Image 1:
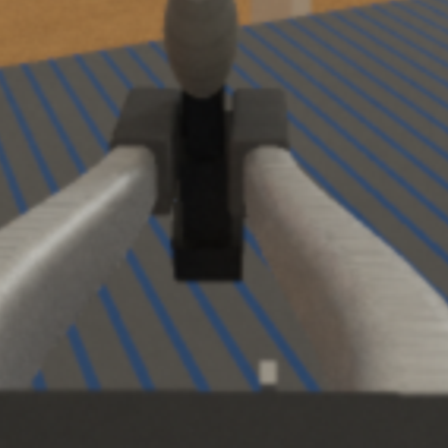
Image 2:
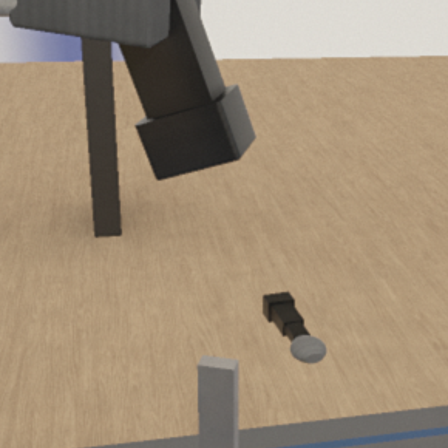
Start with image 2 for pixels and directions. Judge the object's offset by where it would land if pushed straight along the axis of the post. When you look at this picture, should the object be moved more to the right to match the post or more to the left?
right
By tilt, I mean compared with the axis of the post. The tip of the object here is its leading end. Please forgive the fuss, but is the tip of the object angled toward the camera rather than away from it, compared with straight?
Yes
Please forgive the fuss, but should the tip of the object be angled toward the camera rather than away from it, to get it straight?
No
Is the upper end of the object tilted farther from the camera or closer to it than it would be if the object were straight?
farther
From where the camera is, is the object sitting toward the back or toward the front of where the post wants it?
back
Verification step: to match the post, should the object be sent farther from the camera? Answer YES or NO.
NO
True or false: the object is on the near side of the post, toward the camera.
False
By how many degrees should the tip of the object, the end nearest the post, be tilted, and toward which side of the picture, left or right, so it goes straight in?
19° to the left
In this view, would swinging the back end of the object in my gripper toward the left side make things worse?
Yes
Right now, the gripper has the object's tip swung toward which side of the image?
Right
